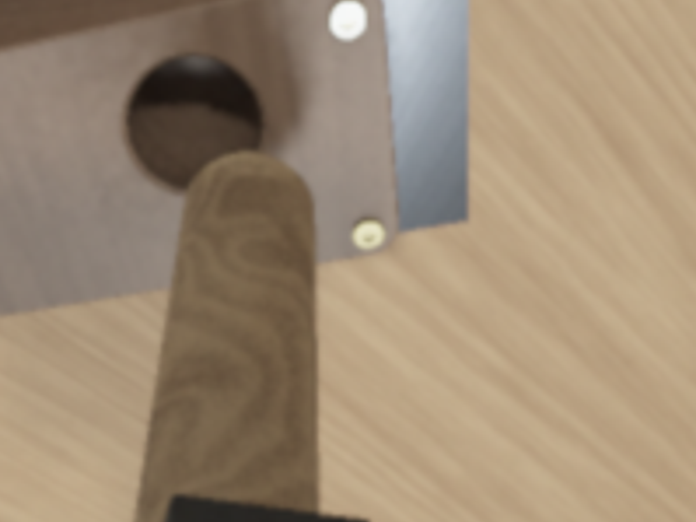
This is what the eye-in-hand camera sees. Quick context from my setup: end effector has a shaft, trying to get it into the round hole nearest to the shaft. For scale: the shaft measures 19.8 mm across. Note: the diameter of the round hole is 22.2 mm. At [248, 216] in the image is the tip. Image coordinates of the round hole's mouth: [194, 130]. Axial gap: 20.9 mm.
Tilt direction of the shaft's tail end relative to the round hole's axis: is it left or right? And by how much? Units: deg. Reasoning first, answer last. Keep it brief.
Tip at [248, 216]
50 mm back along its center line: [232, 454]
If it were straight, that would be at [248, 456]
The difference has a component of 16.0 px left
At about 8.75 px/mm, that's 16.0 / 8.75 = 1.8 mm
Its tail end leans asin(1.8 / 50) = 2° that way, so its tip points right
Answer: Left, 2°
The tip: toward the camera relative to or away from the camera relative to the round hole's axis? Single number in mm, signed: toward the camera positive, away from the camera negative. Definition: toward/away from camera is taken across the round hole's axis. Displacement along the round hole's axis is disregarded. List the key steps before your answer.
Tip at [248, 216], round hole at [194, 130]
Gap along the axis ≈ 20.9 mm
Pushed straight in, it lands at [249, 146]
Its miss has a component of 13.0 px away from the camera
Scale that way ≈ 5.99 px/mm
Offset = 13.0 / 5.99 = 2.2 mm
Answer: -2.2
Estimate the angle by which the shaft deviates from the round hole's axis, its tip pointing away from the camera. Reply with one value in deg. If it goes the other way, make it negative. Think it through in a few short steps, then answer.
If it were straight, the shaft would be seen about 31° from end-on
It's seen about 31° from end-on
Its tail end leans 31 - 31 = 0°
Answer: 0
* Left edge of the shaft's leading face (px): [183, 211]
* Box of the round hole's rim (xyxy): [126, 59, 263, 193]
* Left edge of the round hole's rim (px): [126, 126]
